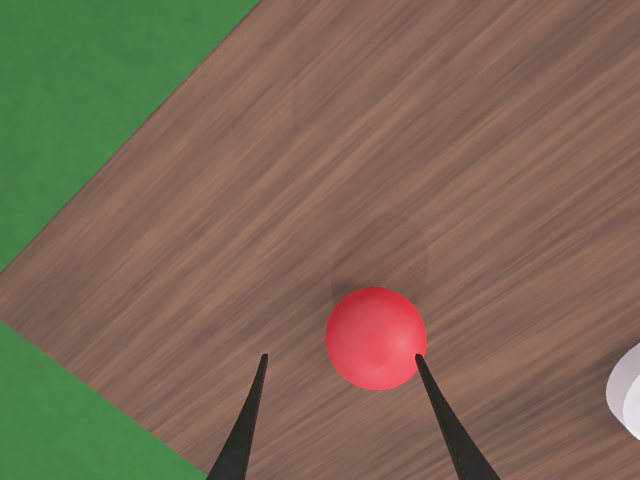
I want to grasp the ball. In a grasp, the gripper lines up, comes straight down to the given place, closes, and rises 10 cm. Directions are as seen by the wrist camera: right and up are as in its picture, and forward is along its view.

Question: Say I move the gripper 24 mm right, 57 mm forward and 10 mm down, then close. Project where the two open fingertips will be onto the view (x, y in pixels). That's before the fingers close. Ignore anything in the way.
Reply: (321, 345) and (431, 345)

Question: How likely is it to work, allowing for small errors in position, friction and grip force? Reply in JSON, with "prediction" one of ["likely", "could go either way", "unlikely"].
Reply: {"prediction": "could go either way"}

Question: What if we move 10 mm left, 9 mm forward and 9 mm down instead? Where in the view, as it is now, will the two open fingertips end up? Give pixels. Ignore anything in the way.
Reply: (247, 371) and (387, 371)

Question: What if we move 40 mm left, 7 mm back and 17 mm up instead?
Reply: (169, 320) and (323, 320)
